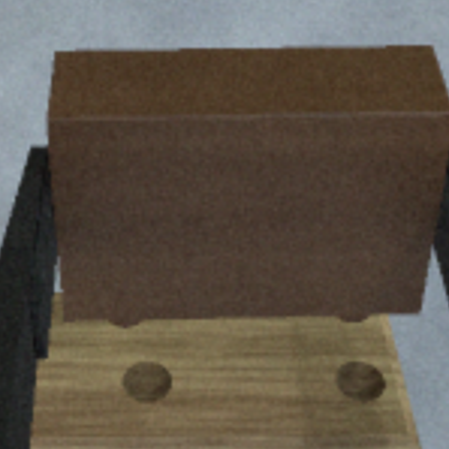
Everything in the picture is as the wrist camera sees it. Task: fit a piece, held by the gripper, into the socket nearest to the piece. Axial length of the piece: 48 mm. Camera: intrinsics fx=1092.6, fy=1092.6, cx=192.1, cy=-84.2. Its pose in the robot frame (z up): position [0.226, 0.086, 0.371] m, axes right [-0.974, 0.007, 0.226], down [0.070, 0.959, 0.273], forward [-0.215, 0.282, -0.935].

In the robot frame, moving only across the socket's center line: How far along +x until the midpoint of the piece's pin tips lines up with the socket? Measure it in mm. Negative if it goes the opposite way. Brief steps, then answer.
Move right ≈ 3.4 mm, along [-0.95, 0.06, 0.32]
Move to the far side ≈ 1.1 mm, along [-0.32, -0.17, -0.93]
x: 3.4 × -0.95 + 1.1 × -0.32 = -3.6 mm
Answer: -3.6
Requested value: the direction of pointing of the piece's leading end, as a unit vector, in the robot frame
[-0.05, 0.96, -0.27]
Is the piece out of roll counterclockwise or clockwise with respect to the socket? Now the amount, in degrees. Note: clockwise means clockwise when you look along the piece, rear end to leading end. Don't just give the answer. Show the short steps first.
Across its leading end, its midline runs from [104, 311] to [371, 306]
Matched to the socket, that would run from [104, 311] to [371, 306]
So it's rolled about 0°
Answer: 0 degrees
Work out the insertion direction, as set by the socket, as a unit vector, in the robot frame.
[0.00, 0.98, -0.18]
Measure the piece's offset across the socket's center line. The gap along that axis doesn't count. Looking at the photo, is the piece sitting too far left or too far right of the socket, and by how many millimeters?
Too far left, 3.4 mm
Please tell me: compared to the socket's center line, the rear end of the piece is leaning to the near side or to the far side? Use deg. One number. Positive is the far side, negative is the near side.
-6
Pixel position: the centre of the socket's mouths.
[254, 381]
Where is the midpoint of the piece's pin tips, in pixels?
[238, 308]
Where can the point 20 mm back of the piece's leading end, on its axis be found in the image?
[242, 221]
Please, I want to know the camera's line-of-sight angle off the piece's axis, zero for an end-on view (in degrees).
38
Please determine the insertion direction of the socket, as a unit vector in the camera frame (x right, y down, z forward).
[-0.03, 0.90, 0.44]
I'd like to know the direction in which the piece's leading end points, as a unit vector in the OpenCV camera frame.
[-0.01, 0.85, 0.53]
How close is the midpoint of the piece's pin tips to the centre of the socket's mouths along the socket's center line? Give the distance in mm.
17.0 mm
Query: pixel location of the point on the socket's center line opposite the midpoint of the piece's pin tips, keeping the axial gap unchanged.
[260, 305]
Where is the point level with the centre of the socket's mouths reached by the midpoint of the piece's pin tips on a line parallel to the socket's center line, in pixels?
[233, 384]
